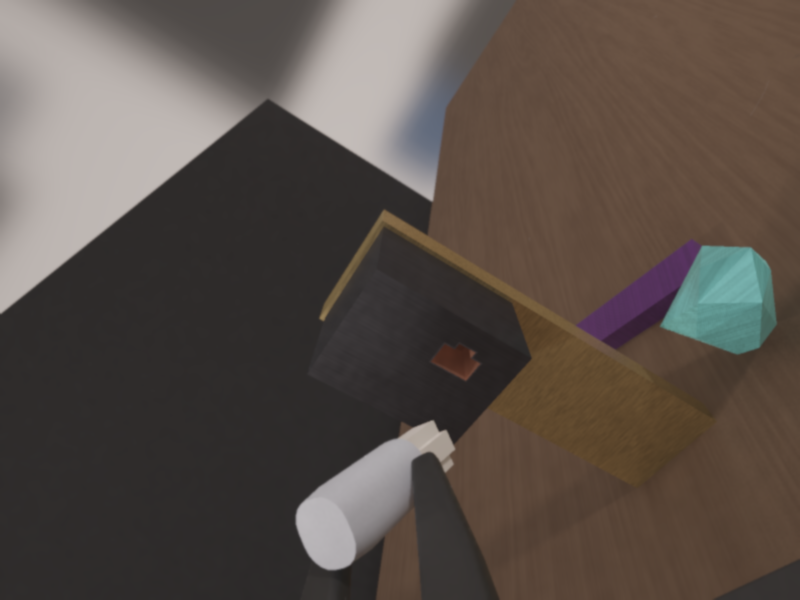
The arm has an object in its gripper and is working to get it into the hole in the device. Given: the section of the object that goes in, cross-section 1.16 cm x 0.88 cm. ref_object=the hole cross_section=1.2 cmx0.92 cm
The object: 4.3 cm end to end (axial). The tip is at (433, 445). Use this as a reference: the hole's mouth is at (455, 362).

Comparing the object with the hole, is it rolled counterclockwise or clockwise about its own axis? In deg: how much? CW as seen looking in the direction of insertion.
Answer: Clockwise, 23°
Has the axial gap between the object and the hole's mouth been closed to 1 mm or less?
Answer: No
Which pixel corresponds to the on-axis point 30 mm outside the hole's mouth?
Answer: (464, 437)
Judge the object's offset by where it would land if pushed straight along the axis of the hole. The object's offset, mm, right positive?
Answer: -7.6 mm
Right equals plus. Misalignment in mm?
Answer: -7.6 mm
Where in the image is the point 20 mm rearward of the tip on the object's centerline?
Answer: (392, 478)
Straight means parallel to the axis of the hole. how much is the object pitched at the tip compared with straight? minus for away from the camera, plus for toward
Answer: -22°
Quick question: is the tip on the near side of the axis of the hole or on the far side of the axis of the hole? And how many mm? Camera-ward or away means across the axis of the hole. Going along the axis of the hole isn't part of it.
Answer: Far side, 9.0 mm
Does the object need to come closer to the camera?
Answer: Yes.
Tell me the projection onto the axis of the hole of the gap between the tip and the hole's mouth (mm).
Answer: 22.4 mm
